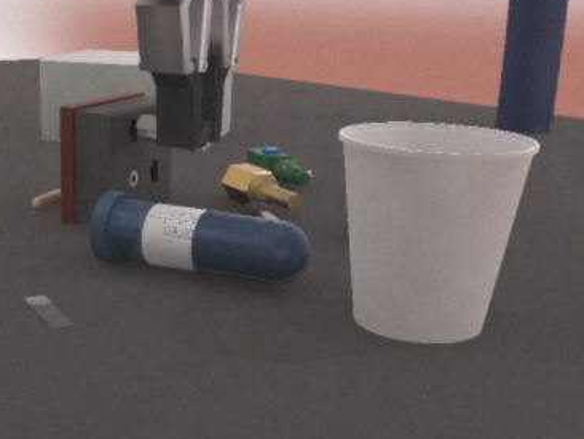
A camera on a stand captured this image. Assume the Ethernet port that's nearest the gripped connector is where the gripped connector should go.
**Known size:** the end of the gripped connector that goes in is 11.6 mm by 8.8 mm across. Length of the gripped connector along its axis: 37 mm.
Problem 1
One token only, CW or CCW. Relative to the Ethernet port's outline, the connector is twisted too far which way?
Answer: CW
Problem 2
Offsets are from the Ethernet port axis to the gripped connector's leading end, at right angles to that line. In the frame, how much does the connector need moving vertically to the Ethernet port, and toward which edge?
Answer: 2.1 mm, toward the bottom edge
